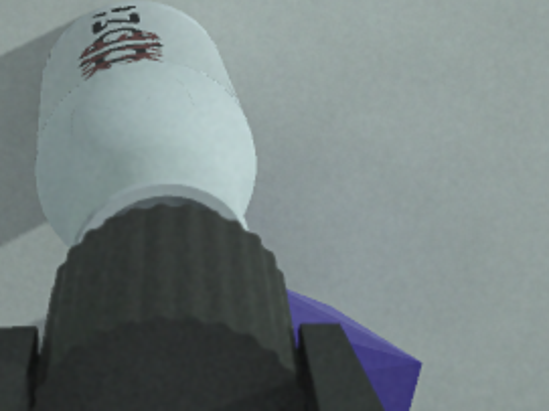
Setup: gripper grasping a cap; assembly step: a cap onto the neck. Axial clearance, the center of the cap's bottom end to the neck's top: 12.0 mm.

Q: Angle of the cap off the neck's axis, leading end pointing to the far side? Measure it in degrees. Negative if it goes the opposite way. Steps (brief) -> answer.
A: If it were straight, the cap would be seen about 39° from end-on
It's seen about 42° from end-on
Its back end leans 42 - 39 = 3° to the far side, so its leading end points to the near side
Answer: -3

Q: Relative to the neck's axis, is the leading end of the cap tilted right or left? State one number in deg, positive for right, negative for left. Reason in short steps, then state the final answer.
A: Leading end at (169, 303)
10 mm back along its center line: (169, 351)
If it were straight, that would be at (176, 348)
The difference has a component of 7.6 px left
At about 6.65 px/mm, that's 7.6 / 6.65 = 1.1 mm
Its back end leans asin(1.1 / 10) = 6° that way, so its leading end points right
Answer: 6

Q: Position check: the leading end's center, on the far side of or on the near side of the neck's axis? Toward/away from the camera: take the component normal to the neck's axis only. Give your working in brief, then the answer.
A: Leading end at (169, 303), neck at (162, 262)
Gap along the axis ≈ 12.0 mm
Pushed straight on, it lands at (161, 257)
Its miss has a component of 4.7 px to the near side
Scale that way ≈ 4.86 px/mm
Offset = 4.7 / 4.86 = 1.0 mm
Answer: Near side
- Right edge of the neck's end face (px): (248, 245)
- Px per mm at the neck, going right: 5.7
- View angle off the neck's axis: 37 degrees
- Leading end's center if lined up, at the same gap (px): (169, 308)
